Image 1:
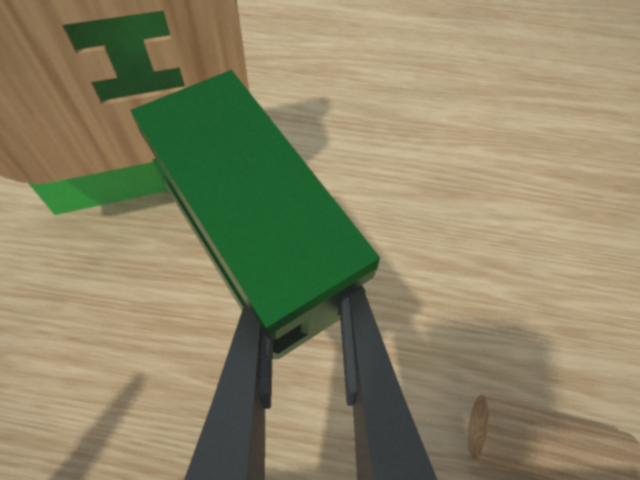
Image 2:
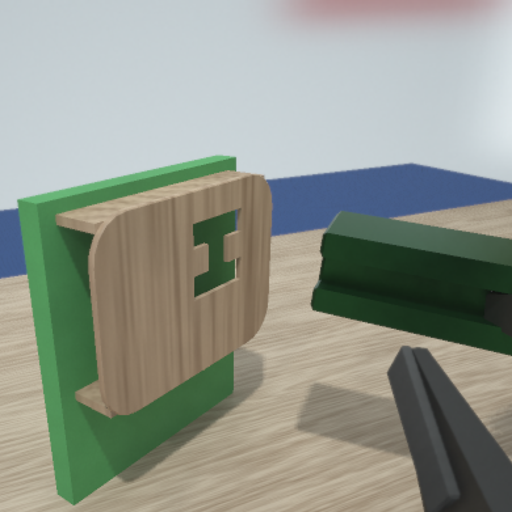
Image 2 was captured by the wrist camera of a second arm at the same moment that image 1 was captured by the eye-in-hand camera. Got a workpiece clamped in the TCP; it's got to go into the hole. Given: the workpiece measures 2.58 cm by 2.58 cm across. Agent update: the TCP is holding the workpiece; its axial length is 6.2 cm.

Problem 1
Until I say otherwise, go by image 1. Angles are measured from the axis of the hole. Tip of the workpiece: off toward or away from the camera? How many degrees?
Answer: Toward, 3.3°
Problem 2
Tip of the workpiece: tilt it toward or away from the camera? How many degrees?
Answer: Away, 3.3°
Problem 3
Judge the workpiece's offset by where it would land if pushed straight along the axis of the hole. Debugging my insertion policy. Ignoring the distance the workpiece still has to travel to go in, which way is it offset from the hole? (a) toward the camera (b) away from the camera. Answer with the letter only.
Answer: a
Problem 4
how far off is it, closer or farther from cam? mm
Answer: closer, 2.9 mm
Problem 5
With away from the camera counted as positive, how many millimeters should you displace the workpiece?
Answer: 2.9 mm
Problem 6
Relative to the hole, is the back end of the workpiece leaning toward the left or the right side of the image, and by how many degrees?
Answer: Toward the right side, 17.5 degrees
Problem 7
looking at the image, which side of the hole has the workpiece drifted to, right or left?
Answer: right
